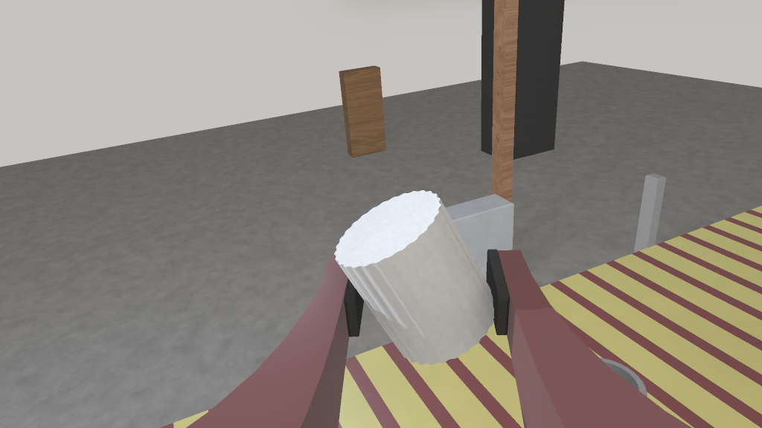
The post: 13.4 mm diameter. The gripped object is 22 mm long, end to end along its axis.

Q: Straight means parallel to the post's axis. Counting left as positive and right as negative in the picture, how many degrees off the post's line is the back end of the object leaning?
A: 23°

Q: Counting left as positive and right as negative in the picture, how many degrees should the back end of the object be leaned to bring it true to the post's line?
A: -23°

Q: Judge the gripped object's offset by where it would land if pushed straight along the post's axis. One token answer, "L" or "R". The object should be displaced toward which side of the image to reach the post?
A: R

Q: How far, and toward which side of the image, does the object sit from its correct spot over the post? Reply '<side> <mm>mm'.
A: left 26.8mm

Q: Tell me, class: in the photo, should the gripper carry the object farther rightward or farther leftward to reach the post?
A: It should carry it farther rightward.

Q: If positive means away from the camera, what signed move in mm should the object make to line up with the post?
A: -0.6 mm

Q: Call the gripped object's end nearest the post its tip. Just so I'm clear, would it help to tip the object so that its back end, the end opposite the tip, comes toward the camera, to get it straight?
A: No

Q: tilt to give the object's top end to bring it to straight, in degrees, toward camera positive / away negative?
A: -8°
